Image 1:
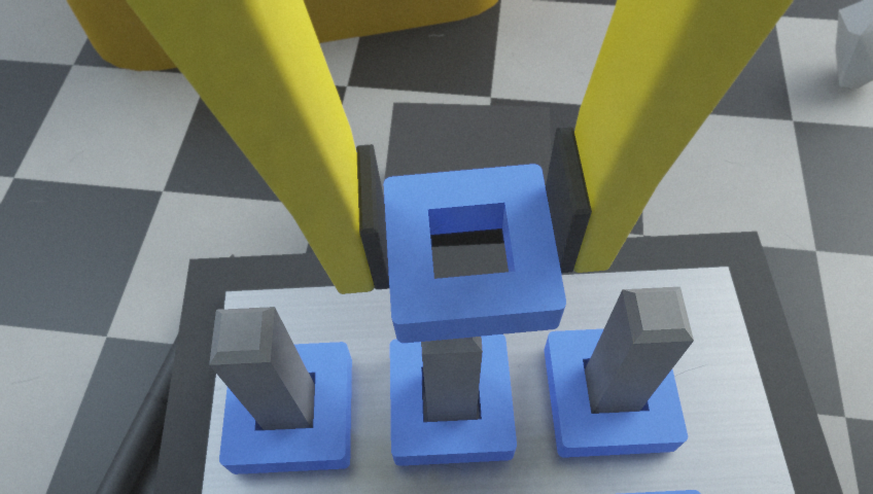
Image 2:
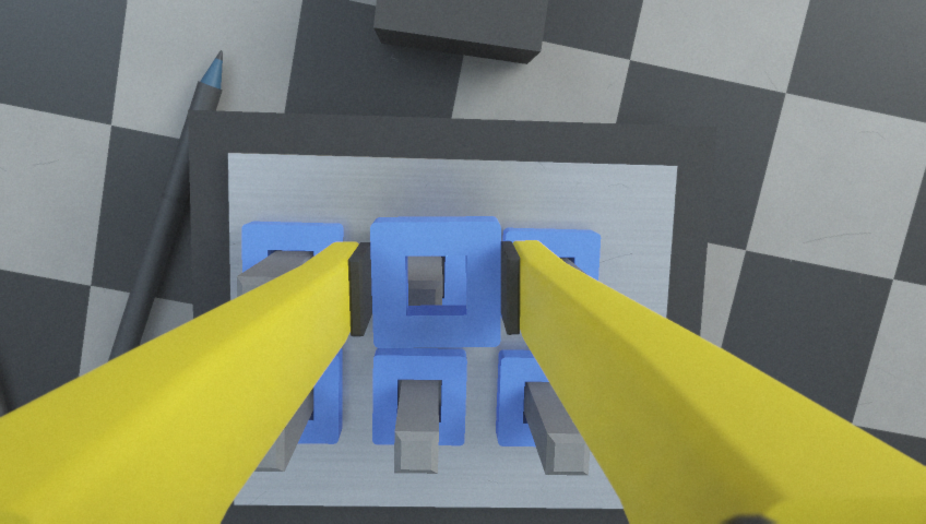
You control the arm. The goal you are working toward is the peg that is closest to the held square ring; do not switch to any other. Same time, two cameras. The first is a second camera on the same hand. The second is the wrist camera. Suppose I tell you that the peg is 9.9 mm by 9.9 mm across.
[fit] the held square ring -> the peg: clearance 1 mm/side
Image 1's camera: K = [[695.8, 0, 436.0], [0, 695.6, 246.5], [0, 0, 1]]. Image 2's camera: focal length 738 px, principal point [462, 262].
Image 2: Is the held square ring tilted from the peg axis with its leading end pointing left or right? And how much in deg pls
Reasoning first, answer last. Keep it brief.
Leading end at [437, 277]
10 mm back along its center line: [436, 288]
If it were straight, that would be at [437, 285]
The difference has a component of 1.0 px left
At about 5.21 px/mm, that's 1.0 / 5.21 = 0.2 mm
Its tail end leans asin(0.2 / 10) = 1° that way, so its leading end points right
So: 1° right
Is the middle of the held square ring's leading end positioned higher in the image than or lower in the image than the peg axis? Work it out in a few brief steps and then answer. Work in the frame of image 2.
Leading end at [437, 277], peg at [419, 304]
Gap along the axis ≈ 6.1 mm
Pushed straight on, it lands at [436, 272]
Its miss has a component of 32.0 px up in the image
Scale that way ≈ 4.59 px/mm
Offset = 32.0 / 4.59 = 7.0 mm
So: higher
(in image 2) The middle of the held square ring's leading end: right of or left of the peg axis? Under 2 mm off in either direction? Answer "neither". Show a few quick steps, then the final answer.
Leading end at [437, 277], peg at [419, 304]
Gap along the axis ≈ 6.1 mm
Pushed straight on, it lands at [436, 272]
Its miss has a component of 17.7 px right
Scale that way ≈ 4.67 px/mm
Offset = 17.7 / 4.67 = 3.8 mm
So: right
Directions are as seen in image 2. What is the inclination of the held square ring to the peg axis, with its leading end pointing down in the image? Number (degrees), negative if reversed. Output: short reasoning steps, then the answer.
Leading end at [437, 277]
10 mm back along its center line: [436, 288]
If it were straight, that would be at [437, 285]
The difference has a component of 2.1 px down in the image
At about 5.12 px/mm, that's 2.1 / 5.12 = 0.4 mm
Its tail end leans asin(0.4 / 10) = 2° that way, so its leading end points up in the image
So: -2
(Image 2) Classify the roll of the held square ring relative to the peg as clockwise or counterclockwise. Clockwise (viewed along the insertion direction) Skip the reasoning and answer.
counterclockwise
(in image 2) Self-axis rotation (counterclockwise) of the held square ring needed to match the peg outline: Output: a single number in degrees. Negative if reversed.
-2
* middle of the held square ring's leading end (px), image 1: [470, 263]
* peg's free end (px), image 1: [450, 320]
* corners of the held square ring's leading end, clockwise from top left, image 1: [388, 204], [536, 190], [560, 329], [396, 344]
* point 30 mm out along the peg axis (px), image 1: [449, 222]
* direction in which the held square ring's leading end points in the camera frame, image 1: [0.04, 0.47, 0.88]
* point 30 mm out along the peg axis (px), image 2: [416, 339]
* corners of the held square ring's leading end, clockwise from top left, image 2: [374, 216], [498, 215], [497, 335], [377, 336]
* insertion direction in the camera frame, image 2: [-0.04, -0.15, 0.99]
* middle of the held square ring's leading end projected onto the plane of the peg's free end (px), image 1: [469, 281]
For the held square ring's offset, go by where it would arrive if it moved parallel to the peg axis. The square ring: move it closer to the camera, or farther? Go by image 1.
Closer
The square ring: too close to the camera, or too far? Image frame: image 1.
Too far
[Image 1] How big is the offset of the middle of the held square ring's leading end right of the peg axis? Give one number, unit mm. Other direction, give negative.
3.0
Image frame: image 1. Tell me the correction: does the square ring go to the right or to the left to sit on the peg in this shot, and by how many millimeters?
To the left, 3.0 millimeters
